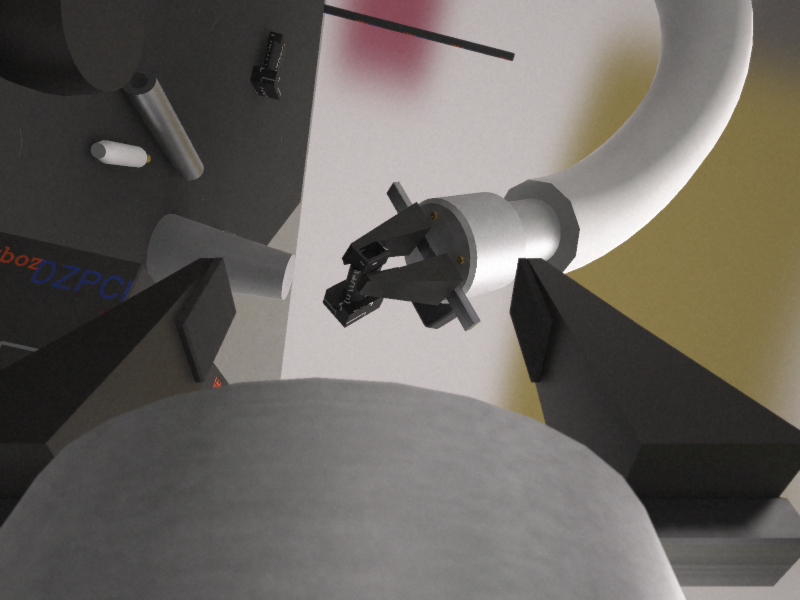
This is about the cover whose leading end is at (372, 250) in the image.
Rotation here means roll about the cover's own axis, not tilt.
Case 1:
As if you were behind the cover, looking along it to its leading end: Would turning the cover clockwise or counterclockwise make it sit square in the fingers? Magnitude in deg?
Counterclockwise, 12 degrees
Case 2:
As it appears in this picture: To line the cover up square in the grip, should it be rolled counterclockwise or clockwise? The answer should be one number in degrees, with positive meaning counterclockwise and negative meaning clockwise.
-12
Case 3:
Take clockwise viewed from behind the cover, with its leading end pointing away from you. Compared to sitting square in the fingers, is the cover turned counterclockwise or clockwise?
Clockwise
